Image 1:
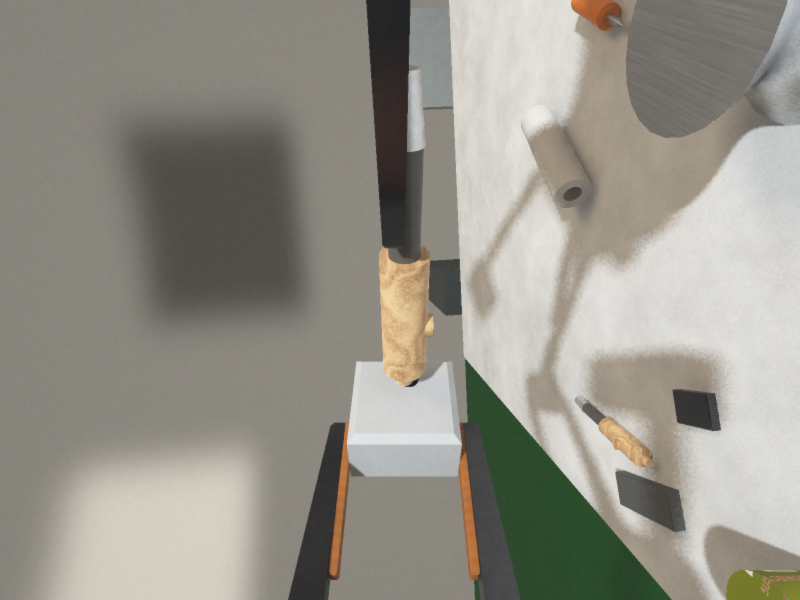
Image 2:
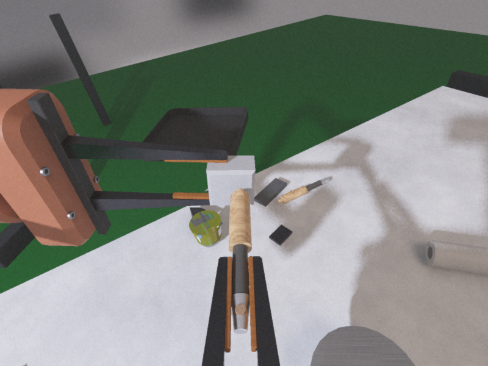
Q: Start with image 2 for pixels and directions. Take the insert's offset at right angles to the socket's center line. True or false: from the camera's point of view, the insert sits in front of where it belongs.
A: True
